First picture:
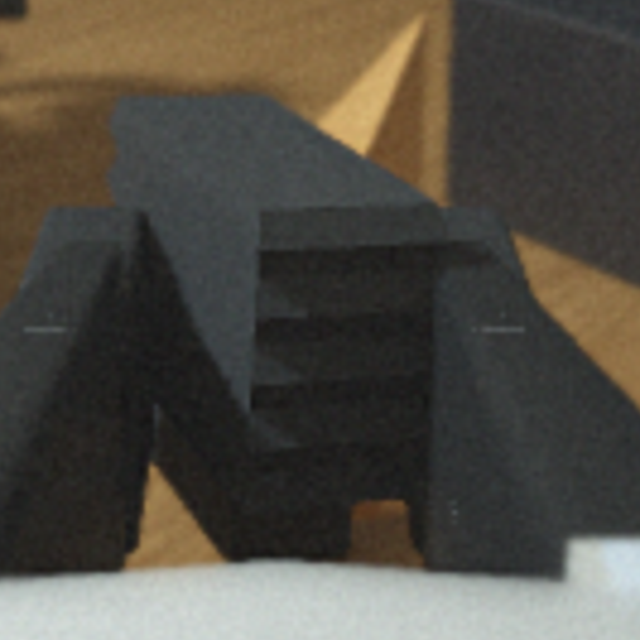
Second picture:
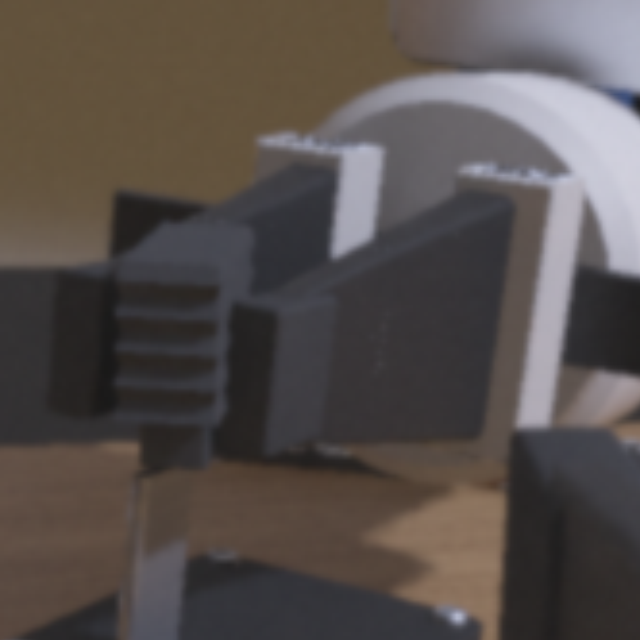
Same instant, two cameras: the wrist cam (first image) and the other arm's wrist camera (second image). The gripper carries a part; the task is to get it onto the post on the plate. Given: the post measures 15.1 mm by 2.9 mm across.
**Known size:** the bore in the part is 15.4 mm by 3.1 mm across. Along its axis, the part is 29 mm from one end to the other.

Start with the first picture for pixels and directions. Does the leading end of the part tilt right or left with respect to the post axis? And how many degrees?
Left, 3°

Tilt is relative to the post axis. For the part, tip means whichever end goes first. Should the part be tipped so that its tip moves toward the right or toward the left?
Its tip should move toward the right.

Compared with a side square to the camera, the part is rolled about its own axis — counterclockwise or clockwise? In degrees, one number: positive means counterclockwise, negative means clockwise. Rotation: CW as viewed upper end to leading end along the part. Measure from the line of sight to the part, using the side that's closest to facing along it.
20

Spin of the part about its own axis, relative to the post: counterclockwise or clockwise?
Counterclockwise

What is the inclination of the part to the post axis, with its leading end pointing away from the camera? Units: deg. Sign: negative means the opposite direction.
-3

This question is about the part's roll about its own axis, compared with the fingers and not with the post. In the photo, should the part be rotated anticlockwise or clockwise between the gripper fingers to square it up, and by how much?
It should be rotated 20° clockwise between the fingers.

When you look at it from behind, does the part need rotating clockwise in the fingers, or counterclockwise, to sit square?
clockwise

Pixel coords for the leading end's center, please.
(244, 508)

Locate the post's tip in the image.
(274, 535)

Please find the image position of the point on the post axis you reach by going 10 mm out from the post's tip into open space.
(274, 419)

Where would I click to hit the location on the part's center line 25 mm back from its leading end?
(261, 198)

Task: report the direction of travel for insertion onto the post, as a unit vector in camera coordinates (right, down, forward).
[0.00, 0.94, 0.35]

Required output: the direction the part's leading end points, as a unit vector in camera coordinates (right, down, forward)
[-0.06, 0.95, 0.31]

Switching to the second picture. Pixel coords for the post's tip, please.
(164, 466)

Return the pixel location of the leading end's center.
(184, 449)

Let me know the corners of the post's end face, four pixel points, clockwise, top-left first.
(128, 474), (180, 455), (198, 459), (146, 478)

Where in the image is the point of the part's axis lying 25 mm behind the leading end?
(189, 272)

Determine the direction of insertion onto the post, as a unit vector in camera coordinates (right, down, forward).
[-0.10, 0.95, 0.28]

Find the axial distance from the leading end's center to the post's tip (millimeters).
3 mm

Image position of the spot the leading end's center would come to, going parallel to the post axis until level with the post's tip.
(182, 468)

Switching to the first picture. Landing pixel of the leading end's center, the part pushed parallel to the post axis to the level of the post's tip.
(244, 541)
